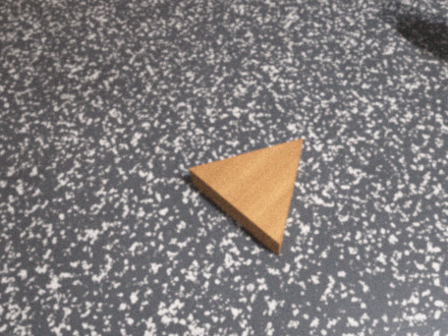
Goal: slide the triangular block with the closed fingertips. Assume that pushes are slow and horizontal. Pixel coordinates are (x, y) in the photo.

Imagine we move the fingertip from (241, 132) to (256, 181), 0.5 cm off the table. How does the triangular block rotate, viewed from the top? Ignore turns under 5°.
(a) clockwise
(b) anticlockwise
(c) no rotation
c
